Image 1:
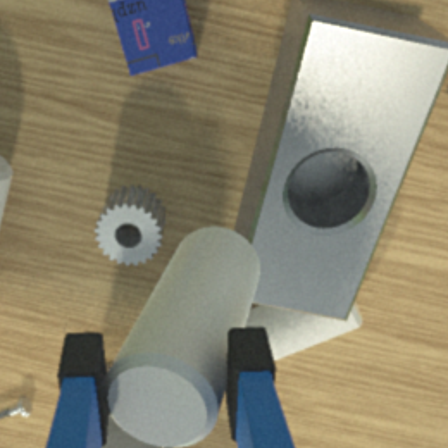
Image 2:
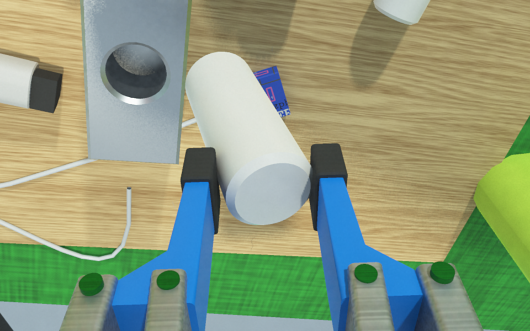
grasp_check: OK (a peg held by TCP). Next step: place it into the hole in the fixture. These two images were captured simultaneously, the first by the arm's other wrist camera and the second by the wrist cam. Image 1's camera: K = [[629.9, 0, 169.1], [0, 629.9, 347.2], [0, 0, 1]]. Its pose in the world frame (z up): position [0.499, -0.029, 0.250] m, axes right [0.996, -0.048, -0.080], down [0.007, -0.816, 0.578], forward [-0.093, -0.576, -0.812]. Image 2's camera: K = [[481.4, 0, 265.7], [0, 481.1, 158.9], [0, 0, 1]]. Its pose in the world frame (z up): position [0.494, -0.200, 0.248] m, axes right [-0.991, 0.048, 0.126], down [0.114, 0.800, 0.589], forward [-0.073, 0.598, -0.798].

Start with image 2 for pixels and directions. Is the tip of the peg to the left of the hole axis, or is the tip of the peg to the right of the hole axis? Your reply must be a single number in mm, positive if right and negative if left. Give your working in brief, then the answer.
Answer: Leading end at (218, 81), hole at (135, 74)
Gap along the axis ≈ 31.3 mm
Pushed straight in, it lands at (214, 47)
Its miss has a component of 77.1 px right
Scale that way ≈ 2.37 px/mm
Offset = 77.1 / 2.37 = 32.5 mm
Answer: 32.5
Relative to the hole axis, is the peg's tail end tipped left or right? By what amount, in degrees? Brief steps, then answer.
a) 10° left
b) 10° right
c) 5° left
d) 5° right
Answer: Leading end at (218, 81)
50 mm back along its center line: (255, 158)
If it were straight, that would be at (226, 159)
The difference has a component of 29.2 px right
At about 3.37 px/mm, that's 29.2 / 3.37 = 8.7 mm
Its tail end leans asin(8.7 / 50) = 10° that way, so its leading end points left
Answer: b
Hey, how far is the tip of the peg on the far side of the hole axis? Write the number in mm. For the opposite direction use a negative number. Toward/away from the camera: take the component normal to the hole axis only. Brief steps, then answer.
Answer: Image 2: leading end at (218, 81), hole at (135, 74)
Image 1: leading end at (218, 264), hole at (329, 193)
Let g be the gap along the axis, d the offset away from image 2's camera, and s the offset to the right in image 2
s ≈ 32.5 mm
In image 2 it looks -4.5 mm out along the axis: 0.45 g + 0.88 d - 0.15 s = -4.5
In image 1 it looks 7.7 mm out along the axis: 0.4 g - 0.76 d - 0.52 s = 7.7
Solving: g = 31.6 mm, d = -15.7 mm
Answer: -15.7
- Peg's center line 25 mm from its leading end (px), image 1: (199, 306)
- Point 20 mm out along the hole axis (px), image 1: (337, 219)
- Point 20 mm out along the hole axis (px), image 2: (131, 97)
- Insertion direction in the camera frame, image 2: [-0.13, -0.59, 0.80]
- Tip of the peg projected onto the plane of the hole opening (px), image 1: (219, 220)
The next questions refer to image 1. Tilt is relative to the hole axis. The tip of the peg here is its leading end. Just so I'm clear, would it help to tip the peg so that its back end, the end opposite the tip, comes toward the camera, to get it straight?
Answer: No
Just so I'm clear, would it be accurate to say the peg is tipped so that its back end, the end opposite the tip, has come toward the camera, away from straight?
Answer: Yes
